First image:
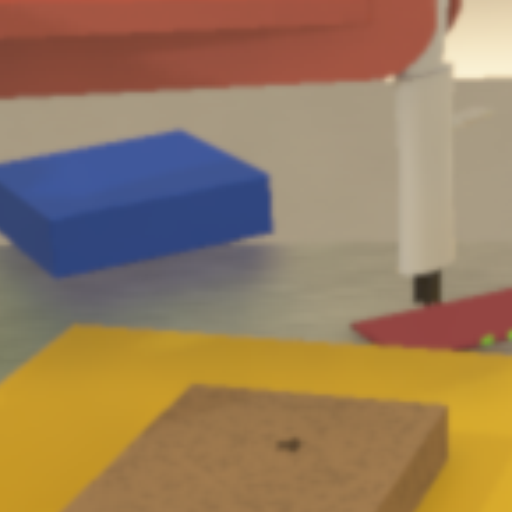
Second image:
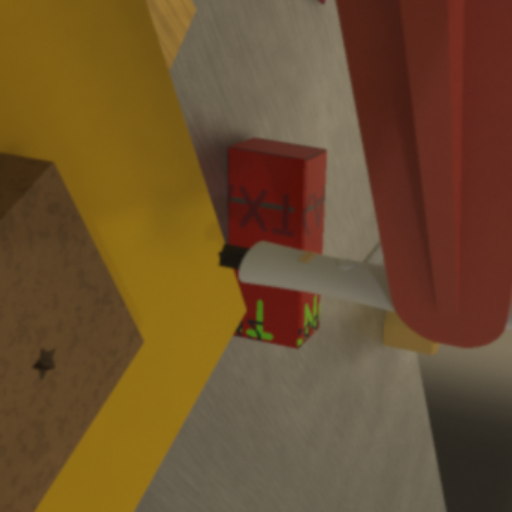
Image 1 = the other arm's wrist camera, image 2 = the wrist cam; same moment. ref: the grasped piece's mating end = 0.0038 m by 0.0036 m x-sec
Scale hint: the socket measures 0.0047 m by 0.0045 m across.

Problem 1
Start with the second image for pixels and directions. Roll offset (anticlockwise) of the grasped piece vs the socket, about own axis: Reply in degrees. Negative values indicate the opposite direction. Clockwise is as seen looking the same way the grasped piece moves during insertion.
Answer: -21

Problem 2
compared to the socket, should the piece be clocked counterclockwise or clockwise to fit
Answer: counterclockwise

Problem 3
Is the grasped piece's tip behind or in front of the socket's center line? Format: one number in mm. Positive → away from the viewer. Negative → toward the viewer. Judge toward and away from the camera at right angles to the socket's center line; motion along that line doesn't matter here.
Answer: 25

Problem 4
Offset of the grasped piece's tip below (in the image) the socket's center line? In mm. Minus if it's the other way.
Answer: -20

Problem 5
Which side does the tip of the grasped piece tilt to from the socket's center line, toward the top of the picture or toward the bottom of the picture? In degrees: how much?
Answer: 0°
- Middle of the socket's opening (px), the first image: (290, 444)
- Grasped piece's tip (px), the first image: (427, 302)
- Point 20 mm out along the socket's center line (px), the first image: (281, 290)
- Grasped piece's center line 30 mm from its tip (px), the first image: (423, 74)
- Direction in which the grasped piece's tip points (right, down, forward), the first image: [0.08, 0.88, 0.47]
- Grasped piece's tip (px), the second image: (222, 255)
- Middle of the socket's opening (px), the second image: (45, 362)
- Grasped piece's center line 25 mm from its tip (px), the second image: (370, 283)
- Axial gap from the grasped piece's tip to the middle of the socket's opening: 8 mm
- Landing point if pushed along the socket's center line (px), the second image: (176, 246)
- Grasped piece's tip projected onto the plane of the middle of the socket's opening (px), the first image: (428, 359)

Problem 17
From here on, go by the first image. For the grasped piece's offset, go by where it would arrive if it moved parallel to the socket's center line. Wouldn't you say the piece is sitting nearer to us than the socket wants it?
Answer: No

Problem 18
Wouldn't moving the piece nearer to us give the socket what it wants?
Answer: Yes
